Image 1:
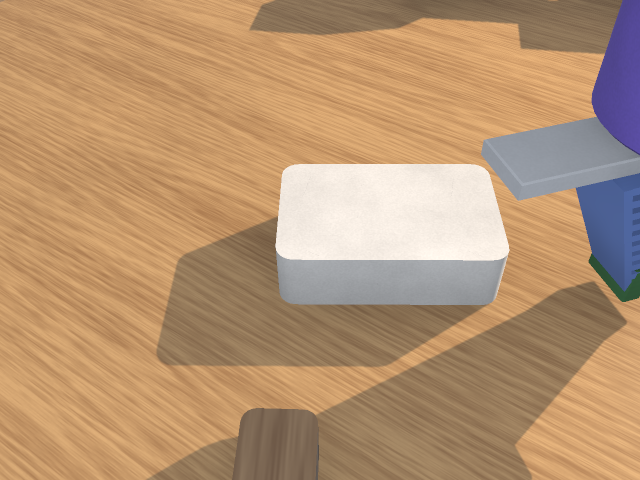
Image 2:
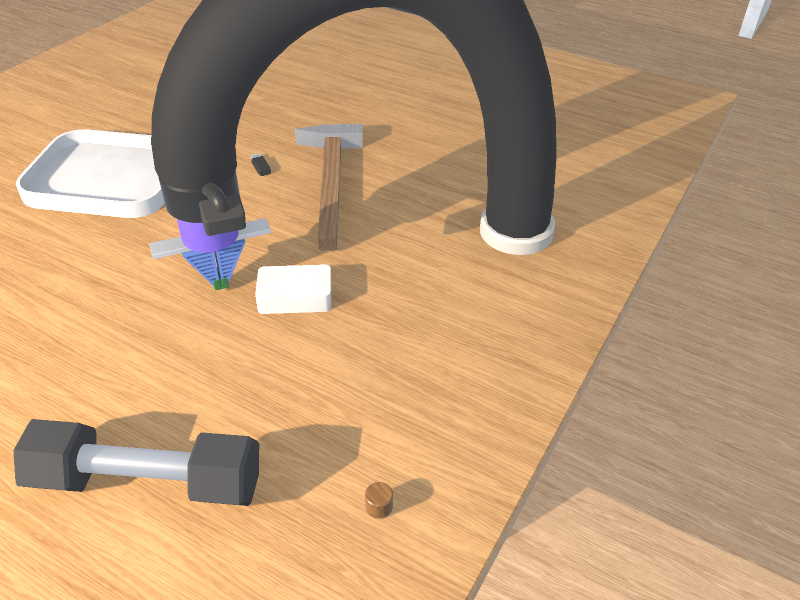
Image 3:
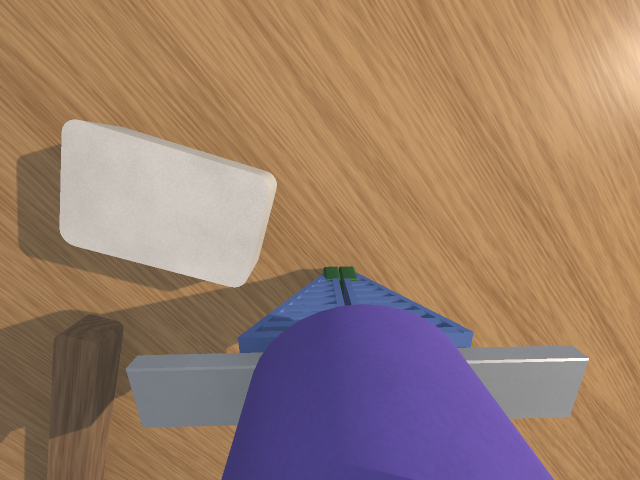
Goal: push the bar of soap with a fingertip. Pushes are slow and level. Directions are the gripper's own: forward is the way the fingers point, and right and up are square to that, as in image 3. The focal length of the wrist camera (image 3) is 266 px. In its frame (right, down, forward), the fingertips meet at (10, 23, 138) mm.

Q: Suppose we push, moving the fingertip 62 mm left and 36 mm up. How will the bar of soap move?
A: It slides along with almost no turn.

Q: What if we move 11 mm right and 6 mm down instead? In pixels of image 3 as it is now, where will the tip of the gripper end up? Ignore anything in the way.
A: (359, 293)

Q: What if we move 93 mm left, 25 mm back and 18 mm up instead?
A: (116, 278)
